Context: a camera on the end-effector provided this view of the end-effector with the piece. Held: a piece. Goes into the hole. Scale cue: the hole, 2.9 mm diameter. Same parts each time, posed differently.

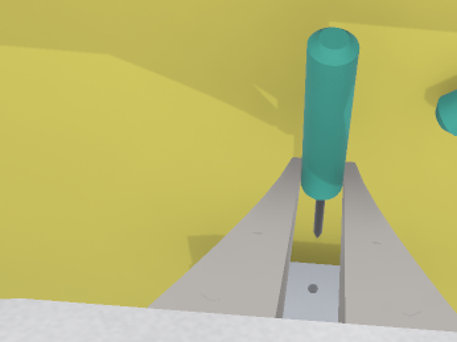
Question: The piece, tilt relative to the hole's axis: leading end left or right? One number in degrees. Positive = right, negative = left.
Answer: 0.0

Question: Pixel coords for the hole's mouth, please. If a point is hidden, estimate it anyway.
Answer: (312, 288)

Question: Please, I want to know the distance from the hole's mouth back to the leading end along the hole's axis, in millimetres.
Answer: 29.6 mm

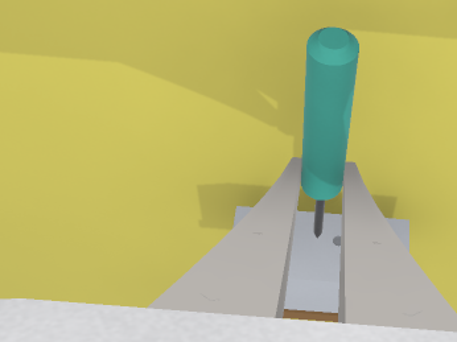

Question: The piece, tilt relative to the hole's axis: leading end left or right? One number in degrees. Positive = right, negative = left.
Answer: 0.0

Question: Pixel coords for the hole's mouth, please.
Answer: (338, 240)

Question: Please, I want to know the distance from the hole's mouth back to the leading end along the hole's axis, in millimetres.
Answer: 0.8 mm

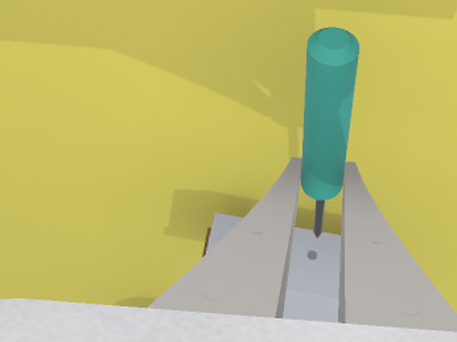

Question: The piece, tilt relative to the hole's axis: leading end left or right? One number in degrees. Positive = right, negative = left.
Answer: 8.6

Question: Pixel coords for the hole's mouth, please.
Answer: (312, 255)

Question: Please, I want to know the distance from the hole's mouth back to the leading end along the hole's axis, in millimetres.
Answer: 9.7 mm

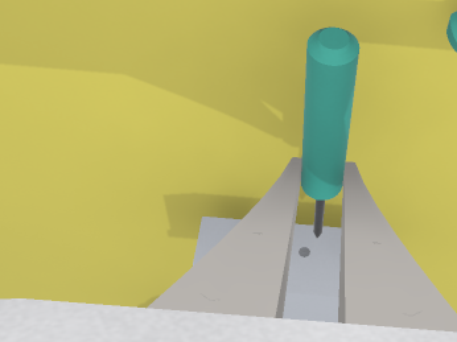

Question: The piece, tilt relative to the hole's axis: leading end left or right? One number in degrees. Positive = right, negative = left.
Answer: 0.2

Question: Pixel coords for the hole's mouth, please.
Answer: (304, 252)

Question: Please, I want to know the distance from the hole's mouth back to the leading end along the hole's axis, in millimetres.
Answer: 1.3 mm

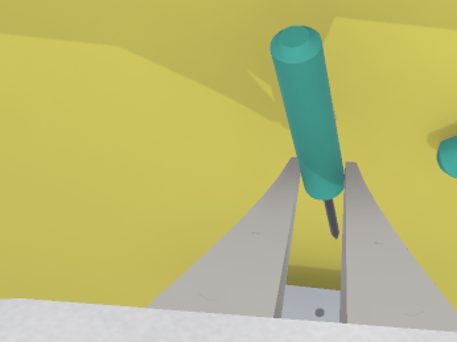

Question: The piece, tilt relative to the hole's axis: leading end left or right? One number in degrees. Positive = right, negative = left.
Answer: 9.5

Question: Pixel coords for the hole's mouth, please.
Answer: (319, 312)

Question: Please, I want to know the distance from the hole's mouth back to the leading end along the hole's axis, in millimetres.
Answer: 46.1 mm

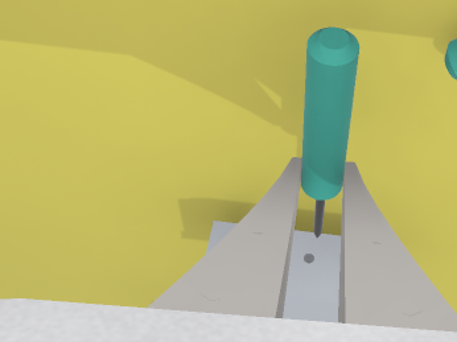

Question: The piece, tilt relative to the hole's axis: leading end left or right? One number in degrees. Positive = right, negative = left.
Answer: 0.0

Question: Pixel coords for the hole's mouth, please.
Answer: (308, 258)

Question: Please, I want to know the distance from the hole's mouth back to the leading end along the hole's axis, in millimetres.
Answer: 11.0 mm

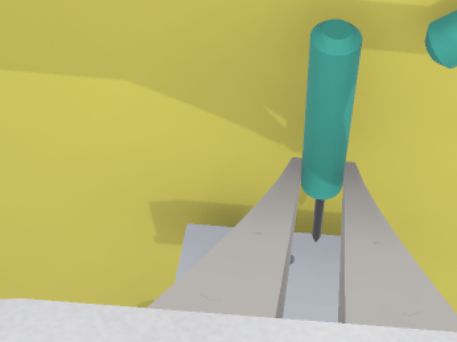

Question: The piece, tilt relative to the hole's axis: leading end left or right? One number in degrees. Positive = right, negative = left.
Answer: -0.7

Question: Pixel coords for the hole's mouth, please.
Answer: (289, 259)

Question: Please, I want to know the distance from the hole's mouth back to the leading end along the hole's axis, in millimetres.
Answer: 2.5 mm

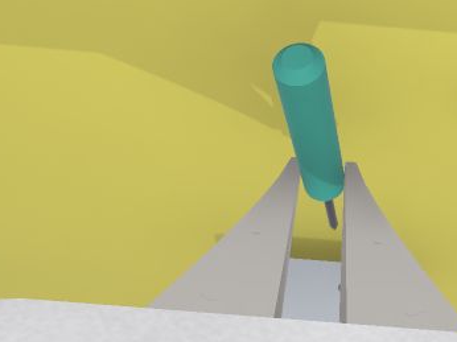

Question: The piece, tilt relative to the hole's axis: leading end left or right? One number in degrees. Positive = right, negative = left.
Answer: 7.9

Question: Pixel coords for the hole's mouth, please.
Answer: (342, 287)

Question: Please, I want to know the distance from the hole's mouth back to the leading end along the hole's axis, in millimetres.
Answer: 27.3 mm
